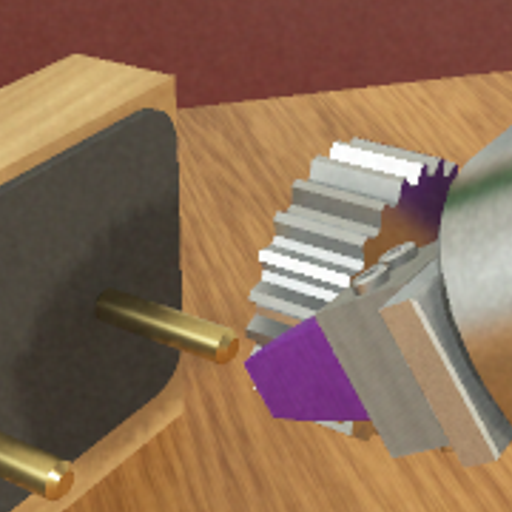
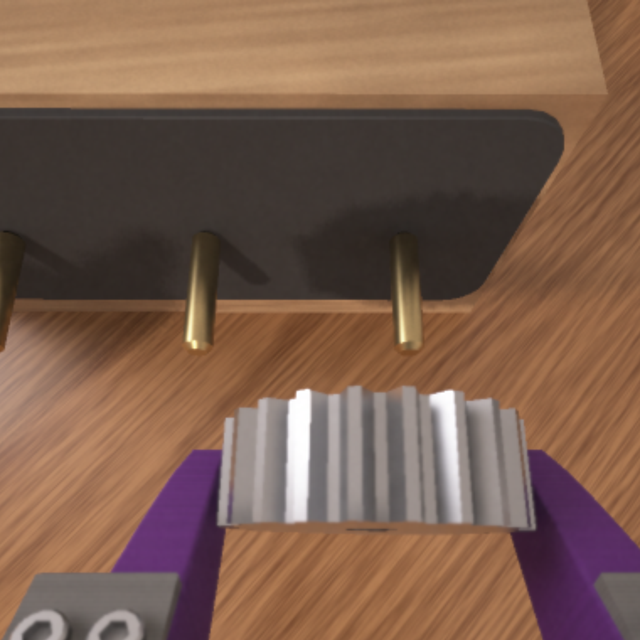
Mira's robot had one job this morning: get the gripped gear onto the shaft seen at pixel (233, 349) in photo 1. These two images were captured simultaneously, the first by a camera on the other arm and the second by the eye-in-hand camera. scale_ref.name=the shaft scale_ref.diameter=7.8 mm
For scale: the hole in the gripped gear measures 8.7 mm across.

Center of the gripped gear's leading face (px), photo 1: (324, 276)
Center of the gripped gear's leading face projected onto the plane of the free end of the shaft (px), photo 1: (190, 235)
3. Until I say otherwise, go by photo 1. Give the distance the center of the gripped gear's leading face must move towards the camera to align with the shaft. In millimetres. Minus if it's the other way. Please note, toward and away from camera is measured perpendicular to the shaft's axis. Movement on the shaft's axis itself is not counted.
-30
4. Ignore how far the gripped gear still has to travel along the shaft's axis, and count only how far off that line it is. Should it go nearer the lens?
No
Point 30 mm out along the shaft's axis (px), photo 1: (362, 394)
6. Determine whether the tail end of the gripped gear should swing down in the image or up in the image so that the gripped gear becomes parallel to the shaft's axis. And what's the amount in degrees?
0 degrees
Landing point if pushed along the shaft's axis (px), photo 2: (364, 285)
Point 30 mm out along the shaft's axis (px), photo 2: (415, 469)
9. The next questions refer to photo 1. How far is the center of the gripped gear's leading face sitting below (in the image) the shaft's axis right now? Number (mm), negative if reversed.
-19
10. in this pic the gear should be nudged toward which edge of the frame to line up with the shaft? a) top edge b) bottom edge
b
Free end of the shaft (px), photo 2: (409, 352)
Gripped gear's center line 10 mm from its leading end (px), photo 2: (369, 490)
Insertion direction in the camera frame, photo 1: [-0.79, -0.27, 0.55]
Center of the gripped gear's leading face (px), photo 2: (369, 432)
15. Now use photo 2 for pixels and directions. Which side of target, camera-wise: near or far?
Near.
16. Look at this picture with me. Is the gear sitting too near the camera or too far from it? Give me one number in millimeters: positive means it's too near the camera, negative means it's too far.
+35 mm
